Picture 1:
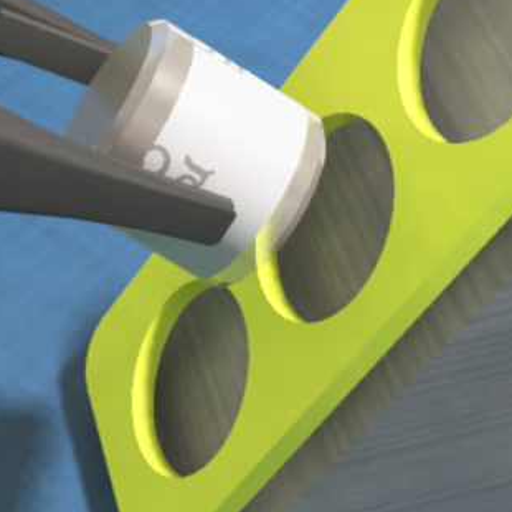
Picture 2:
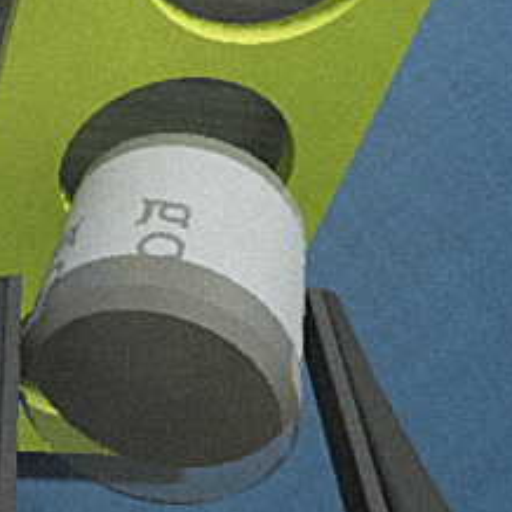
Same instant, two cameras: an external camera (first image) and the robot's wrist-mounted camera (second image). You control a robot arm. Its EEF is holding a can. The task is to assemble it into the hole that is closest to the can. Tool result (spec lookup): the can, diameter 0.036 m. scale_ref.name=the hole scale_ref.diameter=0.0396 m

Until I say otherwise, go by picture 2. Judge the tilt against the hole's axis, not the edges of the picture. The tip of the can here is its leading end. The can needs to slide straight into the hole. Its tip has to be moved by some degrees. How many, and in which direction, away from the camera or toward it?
13 degrees, toward the camera.
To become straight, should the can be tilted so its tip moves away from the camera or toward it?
It should be tilted so its tip moves toward the camera.
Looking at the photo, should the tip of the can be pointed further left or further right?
It should be pointed further left.
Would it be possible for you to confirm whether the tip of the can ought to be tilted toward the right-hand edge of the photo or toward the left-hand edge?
It ought to be tilted toward the left-hand edge.
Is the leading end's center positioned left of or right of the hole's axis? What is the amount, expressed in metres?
left, 0.001 m
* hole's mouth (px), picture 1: [321, 216]
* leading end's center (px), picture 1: [271, 205]
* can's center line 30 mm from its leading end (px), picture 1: [133, 121]
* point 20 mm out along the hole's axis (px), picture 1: [234, 191]
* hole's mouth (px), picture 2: [177, 171]
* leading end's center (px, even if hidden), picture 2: [187, 223]
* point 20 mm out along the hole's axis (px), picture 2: [204, 265]
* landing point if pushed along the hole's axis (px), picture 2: [173, 175]
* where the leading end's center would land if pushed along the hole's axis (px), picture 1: [318, 218]
